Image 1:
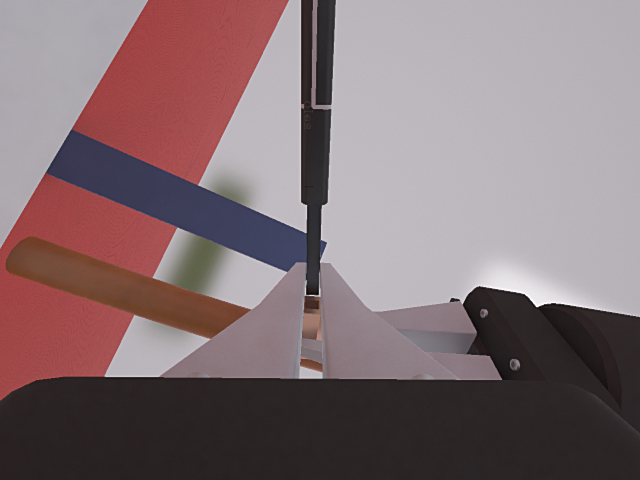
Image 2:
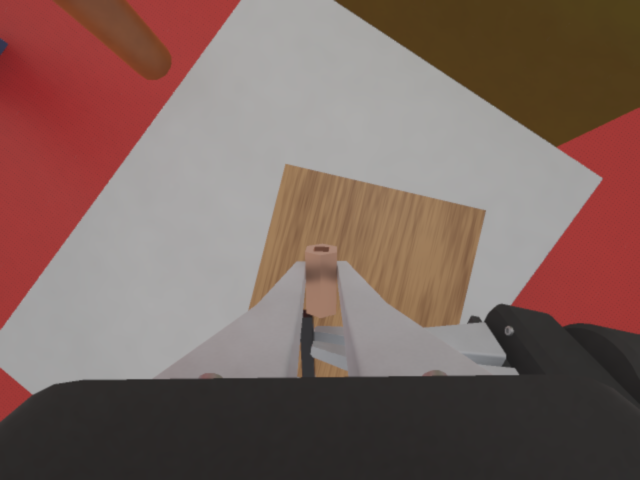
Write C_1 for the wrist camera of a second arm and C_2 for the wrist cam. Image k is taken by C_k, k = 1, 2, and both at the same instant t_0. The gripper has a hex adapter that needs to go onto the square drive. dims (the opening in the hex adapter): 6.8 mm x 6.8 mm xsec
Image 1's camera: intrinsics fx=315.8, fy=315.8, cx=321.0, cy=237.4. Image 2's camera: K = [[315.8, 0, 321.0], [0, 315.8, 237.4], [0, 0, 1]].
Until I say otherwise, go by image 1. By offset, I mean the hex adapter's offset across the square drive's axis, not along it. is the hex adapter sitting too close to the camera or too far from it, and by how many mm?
too close to the camera, 7.3 mm
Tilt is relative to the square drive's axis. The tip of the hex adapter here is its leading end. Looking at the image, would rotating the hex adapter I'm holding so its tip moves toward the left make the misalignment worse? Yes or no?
No
